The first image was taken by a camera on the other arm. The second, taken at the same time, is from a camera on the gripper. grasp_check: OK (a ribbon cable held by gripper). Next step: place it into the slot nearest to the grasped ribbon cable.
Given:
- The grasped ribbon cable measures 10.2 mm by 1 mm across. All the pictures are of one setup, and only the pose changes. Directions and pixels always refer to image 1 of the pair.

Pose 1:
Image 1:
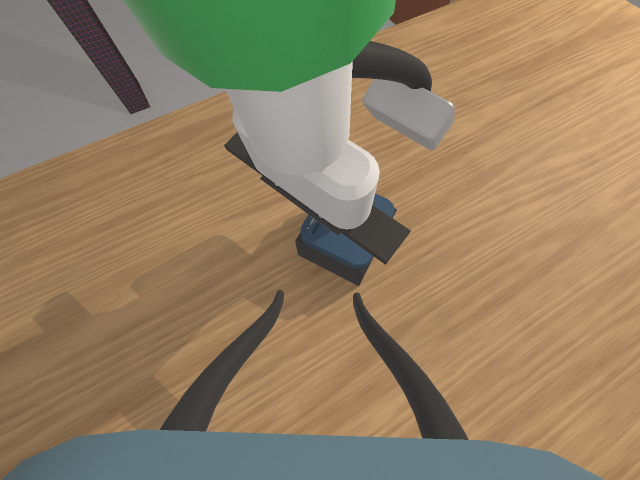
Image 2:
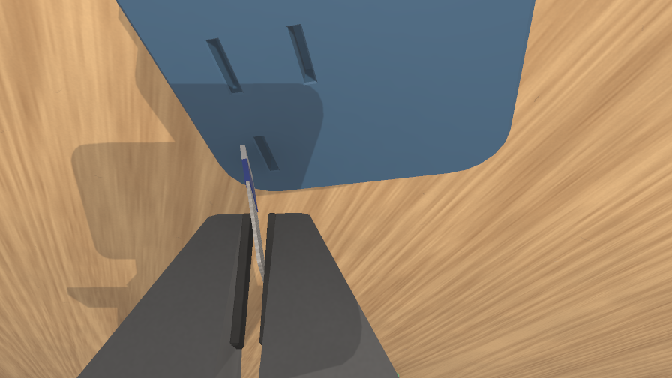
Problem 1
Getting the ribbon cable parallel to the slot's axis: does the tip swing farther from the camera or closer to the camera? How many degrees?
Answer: 8° closer

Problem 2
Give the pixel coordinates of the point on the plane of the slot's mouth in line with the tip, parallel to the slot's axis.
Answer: [311, 225]

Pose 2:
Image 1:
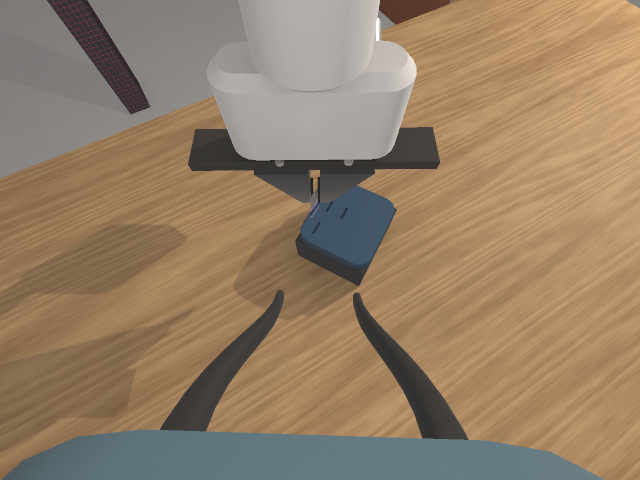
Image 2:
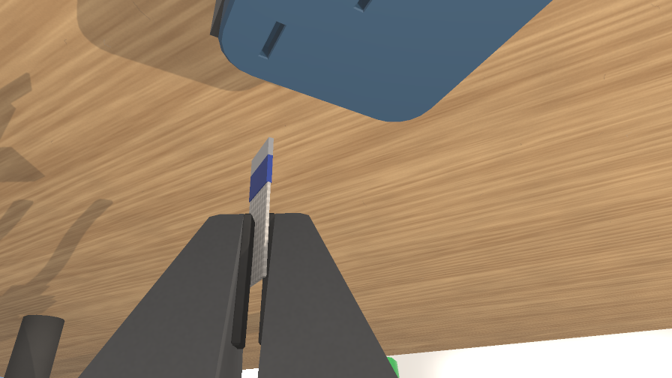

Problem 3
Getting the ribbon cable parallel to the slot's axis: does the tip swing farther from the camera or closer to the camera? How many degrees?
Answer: 2° closer

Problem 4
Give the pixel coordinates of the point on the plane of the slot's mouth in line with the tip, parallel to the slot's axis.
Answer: [315, 230]

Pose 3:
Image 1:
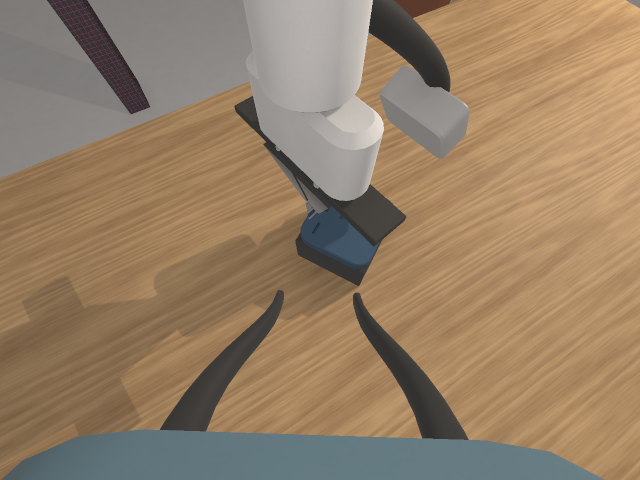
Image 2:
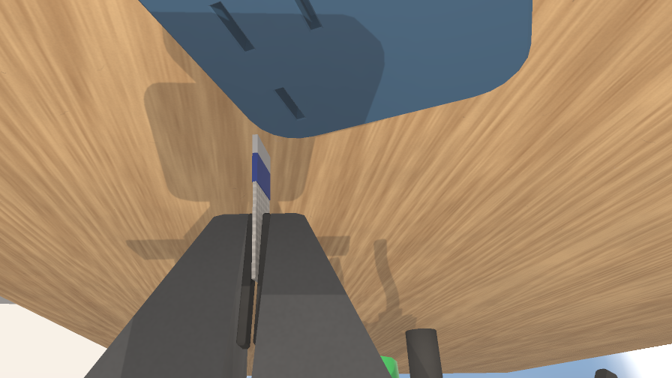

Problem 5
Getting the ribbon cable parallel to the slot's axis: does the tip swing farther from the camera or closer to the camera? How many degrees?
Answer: 5° closer

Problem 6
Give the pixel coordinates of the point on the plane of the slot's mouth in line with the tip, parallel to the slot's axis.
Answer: [313, 221]
